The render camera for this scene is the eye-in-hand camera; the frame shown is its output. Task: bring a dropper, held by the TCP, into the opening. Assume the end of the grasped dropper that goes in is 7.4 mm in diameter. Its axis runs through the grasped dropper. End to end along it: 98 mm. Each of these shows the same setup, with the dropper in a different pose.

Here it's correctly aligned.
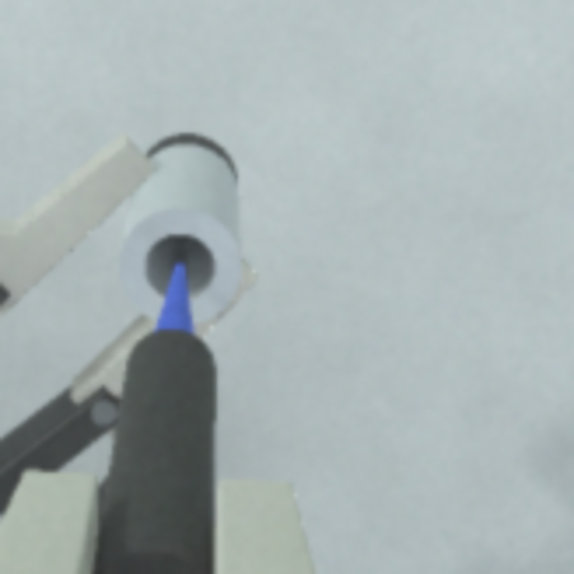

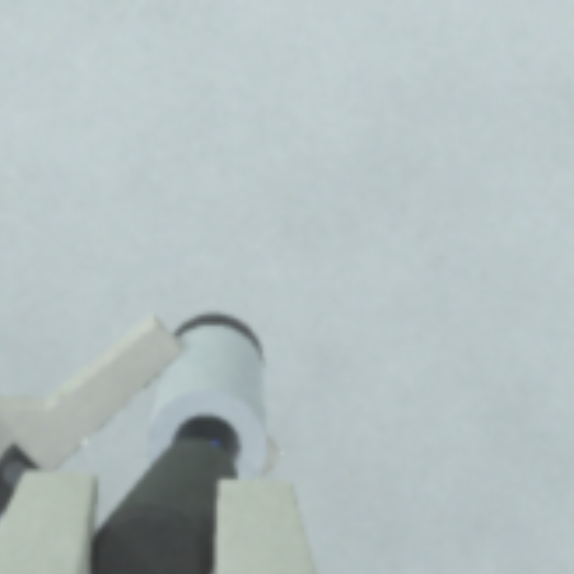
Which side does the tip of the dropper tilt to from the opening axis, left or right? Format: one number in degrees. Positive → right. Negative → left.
+3
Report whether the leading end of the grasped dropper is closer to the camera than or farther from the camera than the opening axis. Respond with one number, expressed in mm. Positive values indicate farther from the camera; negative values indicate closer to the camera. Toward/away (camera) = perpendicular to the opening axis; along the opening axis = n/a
-0.8
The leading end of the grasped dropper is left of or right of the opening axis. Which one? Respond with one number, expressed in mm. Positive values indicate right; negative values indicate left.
+1.4
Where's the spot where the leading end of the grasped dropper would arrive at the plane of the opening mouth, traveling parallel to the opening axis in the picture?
x=214, y=443
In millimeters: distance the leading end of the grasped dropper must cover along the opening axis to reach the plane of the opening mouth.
1.1 mm

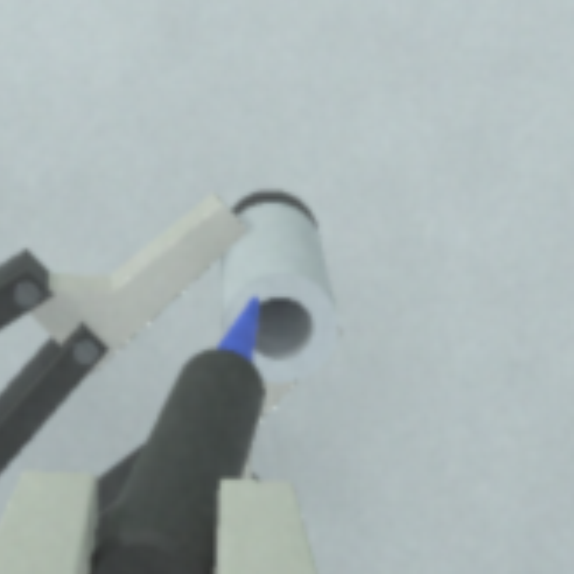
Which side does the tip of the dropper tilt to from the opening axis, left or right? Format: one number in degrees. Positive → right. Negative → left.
+7
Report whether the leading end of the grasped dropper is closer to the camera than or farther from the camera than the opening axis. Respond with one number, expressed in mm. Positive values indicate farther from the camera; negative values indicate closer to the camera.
-8.6
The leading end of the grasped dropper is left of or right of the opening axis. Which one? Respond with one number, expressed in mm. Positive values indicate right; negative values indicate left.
-3.6
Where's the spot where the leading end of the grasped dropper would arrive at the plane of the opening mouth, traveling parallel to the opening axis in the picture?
x=254, y=282
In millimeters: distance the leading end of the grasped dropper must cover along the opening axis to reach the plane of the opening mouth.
8.9 mm
